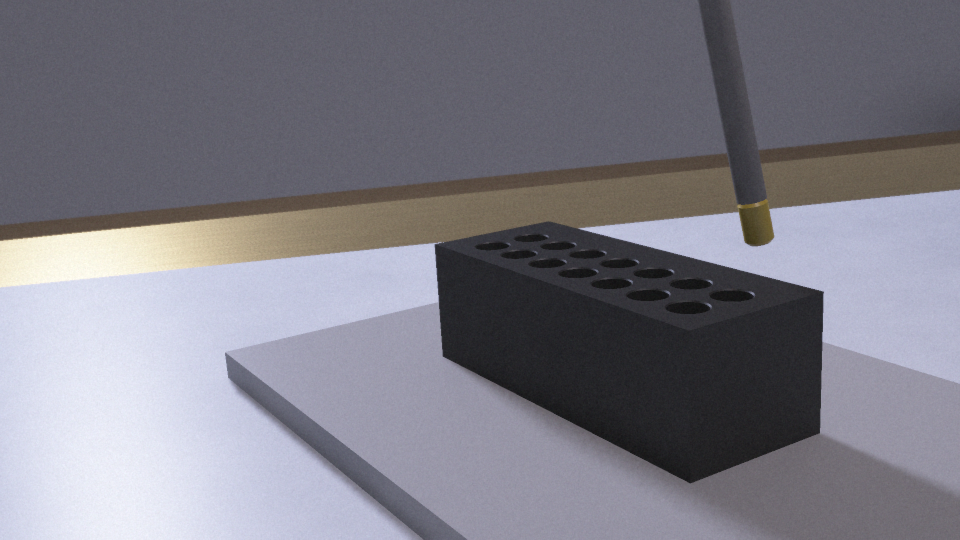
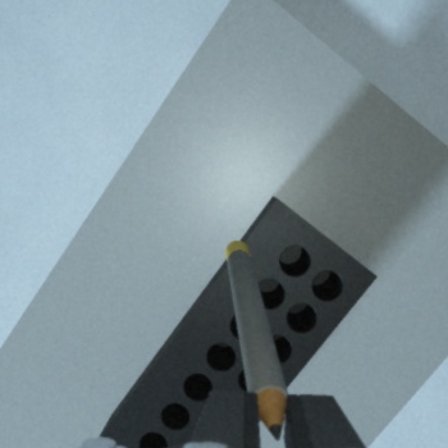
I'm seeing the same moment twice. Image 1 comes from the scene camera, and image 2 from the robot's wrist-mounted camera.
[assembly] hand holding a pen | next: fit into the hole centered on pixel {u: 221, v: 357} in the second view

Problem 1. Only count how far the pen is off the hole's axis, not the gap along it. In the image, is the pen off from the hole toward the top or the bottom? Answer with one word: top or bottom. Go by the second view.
top
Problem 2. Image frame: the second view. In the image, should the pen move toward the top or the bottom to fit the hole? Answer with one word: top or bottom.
bottom
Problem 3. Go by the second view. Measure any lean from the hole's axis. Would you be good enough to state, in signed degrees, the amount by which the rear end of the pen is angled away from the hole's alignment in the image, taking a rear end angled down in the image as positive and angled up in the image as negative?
+10.1°
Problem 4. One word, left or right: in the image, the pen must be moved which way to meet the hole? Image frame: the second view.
left
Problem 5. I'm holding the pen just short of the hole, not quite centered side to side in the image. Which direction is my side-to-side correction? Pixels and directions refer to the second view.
Leftward.
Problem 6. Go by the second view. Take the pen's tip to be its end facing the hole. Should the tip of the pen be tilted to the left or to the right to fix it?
The tip should be tilted to the right.
